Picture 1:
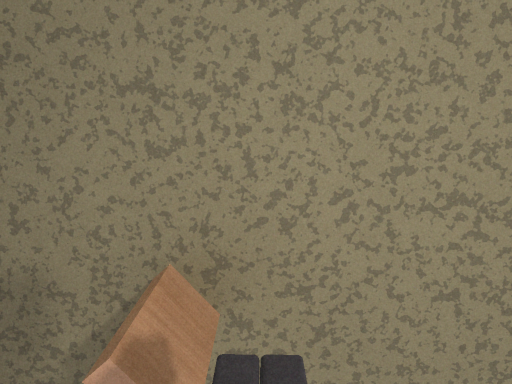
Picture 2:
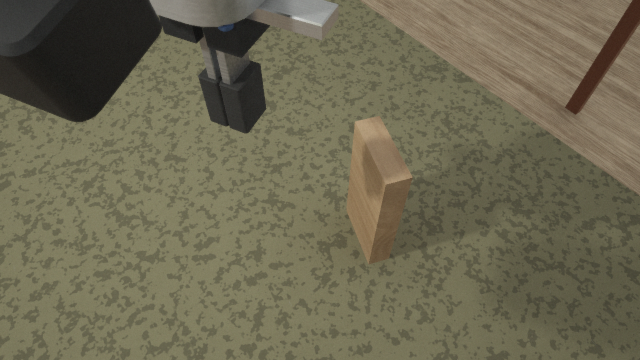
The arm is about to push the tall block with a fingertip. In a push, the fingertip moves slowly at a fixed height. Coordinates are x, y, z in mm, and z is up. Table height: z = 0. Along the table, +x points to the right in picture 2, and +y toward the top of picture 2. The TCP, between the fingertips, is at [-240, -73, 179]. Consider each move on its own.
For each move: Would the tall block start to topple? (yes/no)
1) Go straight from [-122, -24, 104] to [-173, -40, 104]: yes
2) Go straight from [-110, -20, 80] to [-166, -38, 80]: yes
